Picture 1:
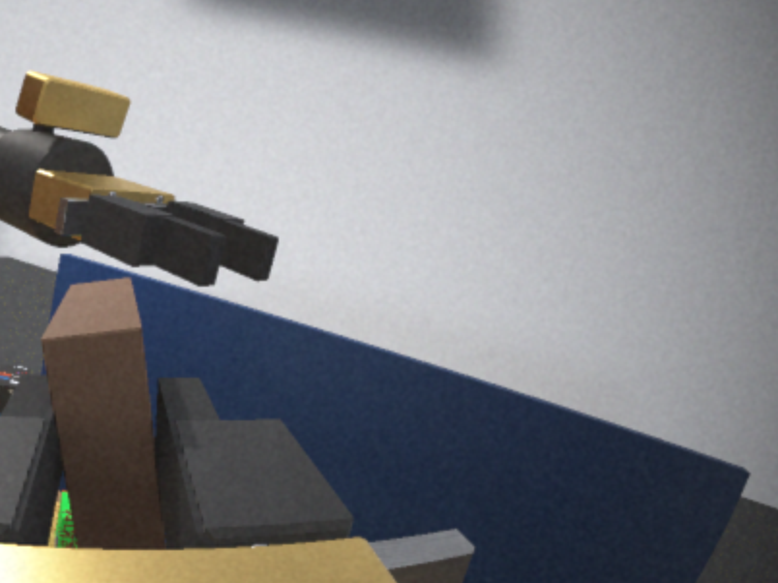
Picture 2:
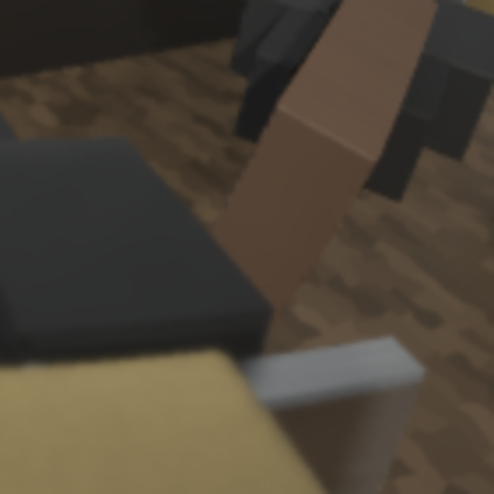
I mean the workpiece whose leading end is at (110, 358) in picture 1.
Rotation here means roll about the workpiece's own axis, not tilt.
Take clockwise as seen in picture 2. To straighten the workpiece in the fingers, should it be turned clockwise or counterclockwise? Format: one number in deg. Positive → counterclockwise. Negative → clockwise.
8
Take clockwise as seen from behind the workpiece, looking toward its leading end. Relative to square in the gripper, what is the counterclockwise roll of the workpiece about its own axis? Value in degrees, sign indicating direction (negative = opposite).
8
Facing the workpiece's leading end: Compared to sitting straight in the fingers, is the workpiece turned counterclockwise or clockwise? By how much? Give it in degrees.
8° clockwise
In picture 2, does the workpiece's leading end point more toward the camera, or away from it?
Toward
